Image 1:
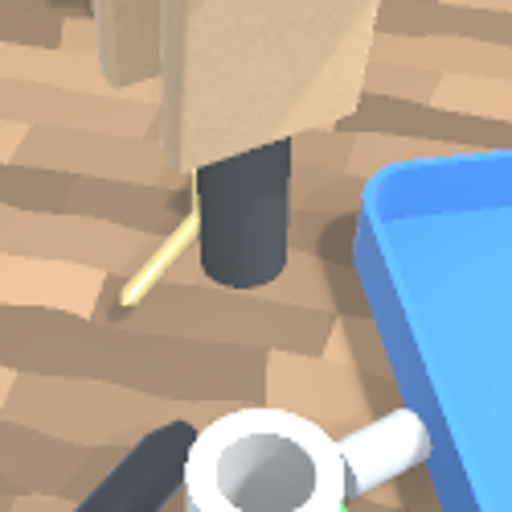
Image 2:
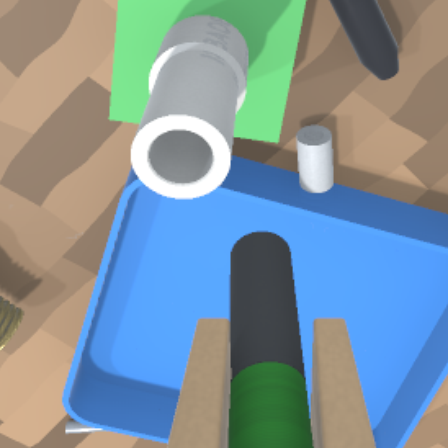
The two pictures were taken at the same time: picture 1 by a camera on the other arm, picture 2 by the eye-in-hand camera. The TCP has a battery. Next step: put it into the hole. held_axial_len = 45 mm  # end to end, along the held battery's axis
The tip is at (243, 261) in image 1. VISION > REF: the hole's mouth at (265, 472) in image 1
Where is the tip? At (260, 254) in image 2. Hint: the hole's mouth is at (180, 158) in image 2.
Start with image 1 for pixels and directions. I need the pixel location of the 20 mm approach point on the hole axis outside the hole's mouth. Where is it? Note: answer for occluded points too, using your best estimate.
(276, 370)
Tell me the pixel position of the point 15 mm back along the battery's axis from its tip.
(243, 158)
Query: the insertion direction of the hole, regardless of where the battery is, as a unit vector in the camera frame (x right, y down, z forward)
[0.00, 0.60, 0.80]
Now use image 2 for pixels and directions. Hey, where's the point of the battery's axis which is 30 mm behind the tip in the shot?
(269, 431)
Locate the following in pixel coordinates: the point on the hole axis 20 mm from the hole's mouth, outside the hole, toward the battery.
(164, 229)
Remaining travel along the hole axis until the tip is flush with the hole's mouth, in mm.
21 mm
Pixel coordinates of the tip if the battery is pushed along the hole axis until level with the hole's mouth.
(262, 177)
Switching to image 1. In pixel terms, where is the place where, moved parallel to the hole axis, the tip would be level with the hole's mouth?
(236, 370)
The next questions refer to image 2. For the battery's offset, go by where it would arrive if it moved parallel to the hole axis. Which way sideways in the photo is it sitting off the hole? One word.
right
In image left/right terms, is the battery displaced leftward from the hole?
No
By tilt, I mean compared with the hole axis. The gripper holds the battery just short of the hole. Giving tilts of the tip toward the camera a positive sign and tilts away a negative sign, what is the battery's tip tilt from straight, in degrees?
-2°
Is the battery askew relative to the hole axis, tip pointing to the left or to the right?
left
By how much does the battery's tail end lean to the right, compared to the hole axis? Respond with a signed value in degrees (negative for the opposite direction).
3
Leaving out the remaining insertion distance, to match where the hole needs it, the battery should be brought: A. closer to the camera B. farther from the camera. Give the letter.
A
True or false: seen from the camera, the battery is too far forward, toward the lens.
False
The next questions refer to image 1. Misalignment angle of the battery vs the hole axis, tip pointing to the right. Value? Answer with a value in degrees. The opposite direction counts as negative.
3
